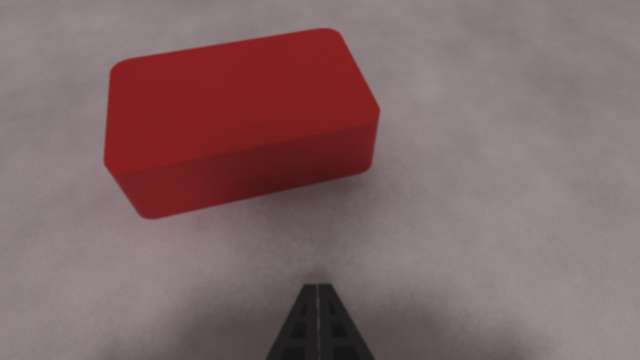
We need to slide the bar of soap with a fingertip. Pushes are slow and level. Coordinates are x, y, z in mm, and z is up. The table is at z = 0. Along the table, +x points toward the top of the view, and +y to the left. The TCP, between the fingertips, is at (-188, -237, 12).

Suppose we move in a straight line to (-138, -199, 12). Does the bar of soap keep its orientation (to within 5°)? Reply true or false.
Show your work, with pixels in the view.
The push goes from (317, 298) to (207, 155).
In the view, it goes mostly up.
The center of mass is at (244, 115).
The push's line passes left of the center of mass.
Pushing up, left of the center of mass, turns it clockwise.
Answer: false

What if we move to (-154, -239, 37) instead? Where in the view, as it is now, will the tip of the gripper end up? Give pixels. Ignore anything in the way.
(324, 140)
